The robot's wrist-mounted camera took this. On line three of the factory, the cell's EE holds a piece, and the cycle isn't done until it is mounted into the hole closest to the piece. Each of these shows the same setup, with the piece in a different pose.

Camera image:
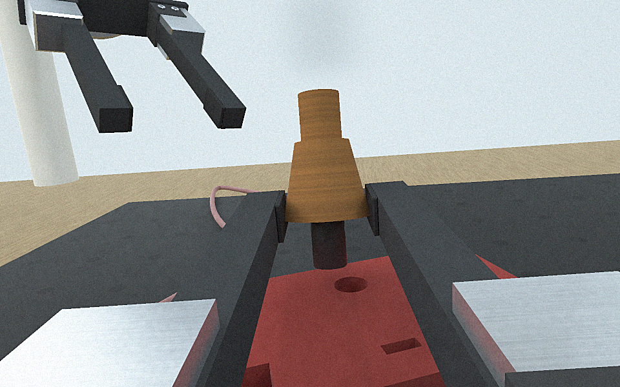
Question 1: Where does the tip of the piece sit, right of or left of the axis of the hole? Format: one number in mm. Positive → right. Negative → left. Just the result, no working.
-5.9
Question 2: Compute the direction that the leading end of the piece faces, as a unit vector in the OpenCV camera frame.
[0.07, 1.00, 0.04]

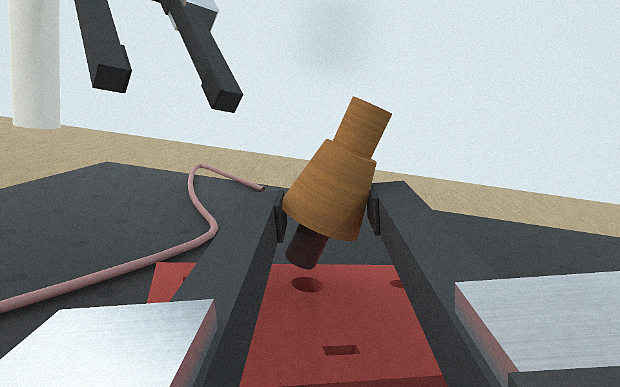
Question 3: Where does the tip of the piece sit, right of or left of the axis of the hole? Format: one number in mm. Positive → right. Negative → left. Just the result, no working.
-3.5
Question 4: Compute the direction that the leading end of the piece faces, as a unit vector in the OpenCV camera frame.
[-0.40, 0.89, 0.22]

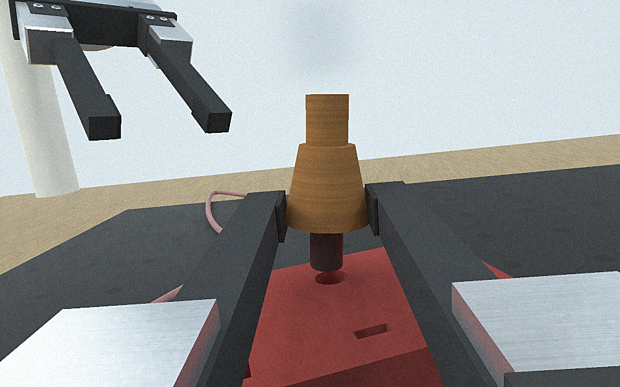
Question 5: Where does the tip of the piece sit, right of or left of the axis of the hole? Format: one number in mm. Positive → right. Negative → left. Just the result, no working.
-1.0
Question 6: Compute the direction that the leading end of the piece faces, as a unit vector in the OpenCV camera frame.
[0.01, 0.97, 0.23]

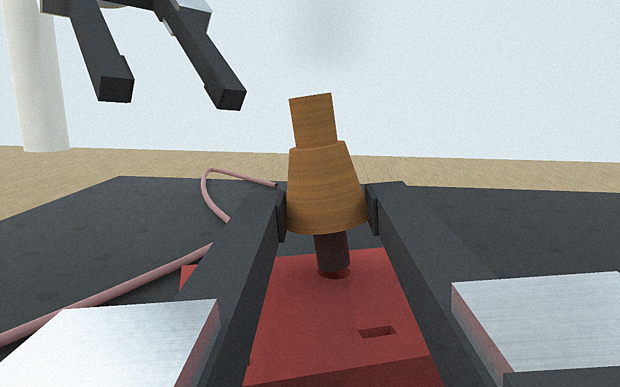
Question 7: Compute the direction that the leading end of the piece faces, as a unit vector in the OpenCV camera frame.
[0.15, 0.96, 0.22]

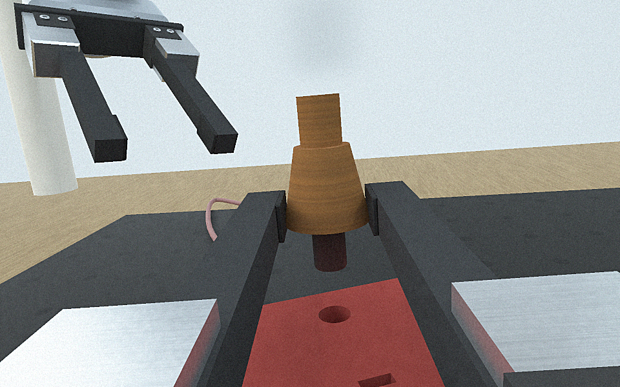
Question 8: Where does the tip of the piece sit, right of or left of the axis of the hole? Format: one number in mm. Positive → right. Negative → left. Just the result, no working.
0.0
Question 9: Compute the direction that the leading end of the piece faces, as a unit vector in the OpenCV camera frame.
[0.08, 0.97, 0.24]

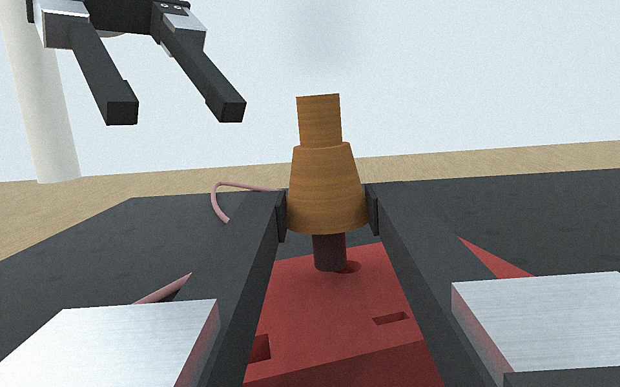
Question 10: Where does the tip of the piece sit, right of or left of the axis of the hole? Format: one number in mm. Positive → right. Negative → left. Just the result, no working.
-4.8
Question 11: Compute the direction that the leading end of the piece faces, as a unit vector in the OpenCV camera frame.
[0.08, 0.97, 0.24]

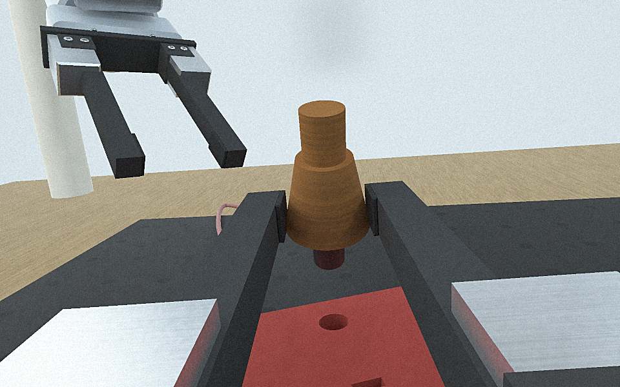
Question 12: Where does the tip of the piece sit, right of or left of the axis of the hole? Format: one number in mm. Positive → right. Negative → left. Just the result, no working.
0.1
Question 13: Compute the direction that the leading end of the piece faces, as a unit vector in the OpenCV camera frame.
[0.06, 0.84, 0.53]

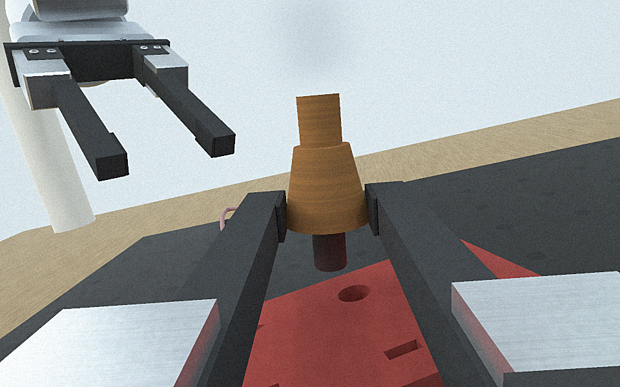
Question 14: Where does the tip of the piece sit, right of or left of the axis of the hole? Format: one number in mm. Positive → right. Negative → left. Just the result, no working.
-5.1
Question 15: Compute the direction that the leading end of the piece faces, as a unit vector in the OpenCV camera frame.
[0.08, 0.97, 0.24]
